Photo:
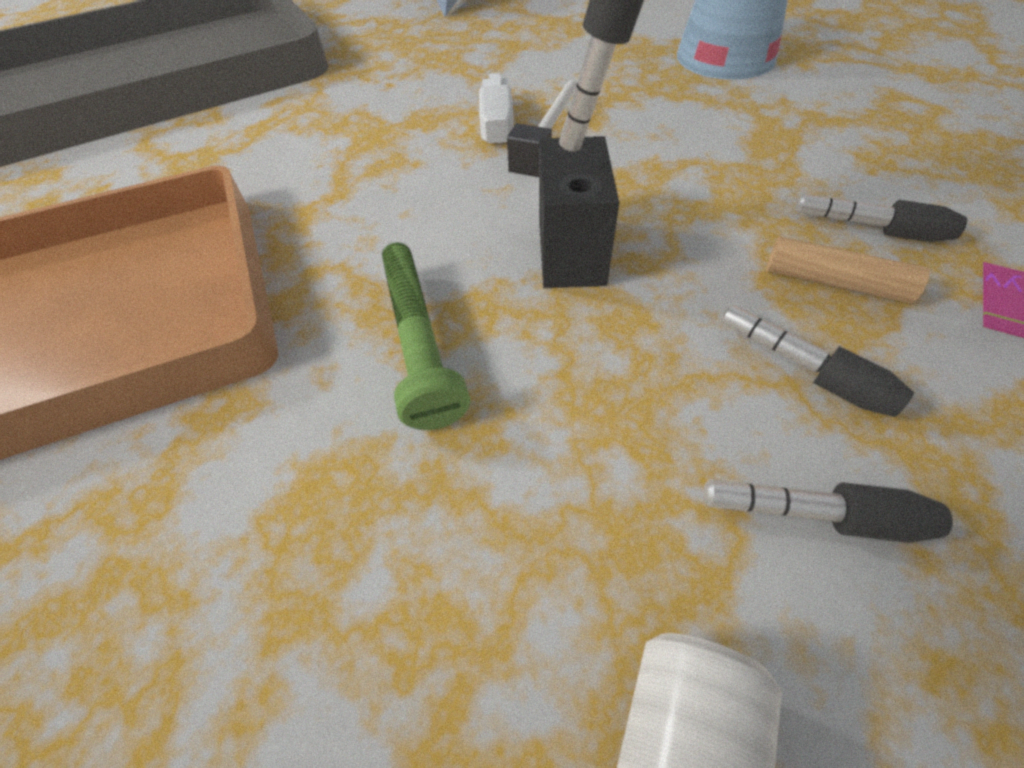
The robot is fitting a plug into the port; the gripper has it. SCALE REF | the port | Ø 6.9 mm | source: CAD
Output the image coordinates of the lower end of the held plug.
[569, 147]
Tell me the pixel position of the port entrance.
[580, 185]
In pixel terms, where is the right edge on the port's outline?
[592, 185]
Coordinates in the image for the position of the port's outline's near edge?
[579, 192]
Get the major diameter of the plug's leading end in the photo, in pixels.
16 px
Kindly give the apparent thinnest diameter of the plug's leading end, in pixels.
9 px
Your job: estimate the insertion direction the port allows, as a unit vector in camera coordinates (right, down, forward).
[0.04, 0.59, 0.81]
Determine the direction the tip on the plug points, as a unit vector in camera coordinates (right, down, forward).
[-0.21, 0.53, 0.82]
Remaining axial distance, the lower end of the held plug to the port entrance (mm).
8.6 mm
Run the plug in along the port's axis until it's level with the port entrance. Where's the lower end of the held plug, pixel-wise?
[567, 175]
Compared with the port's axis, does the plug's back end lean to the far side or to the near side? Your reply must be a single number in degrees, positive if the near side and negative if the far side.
+2
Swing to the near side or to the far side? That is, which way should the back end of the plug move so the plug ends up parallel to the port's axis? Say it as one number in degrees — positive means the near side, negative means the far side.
-2
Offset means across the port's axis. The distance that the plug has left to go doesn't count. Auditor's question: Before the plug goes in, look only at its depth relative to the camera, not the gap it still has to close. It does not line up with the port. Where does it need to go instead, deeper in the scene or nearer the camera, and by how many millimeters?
Nearer the camera, 5.1 mm
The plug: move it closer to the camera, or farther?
Closer
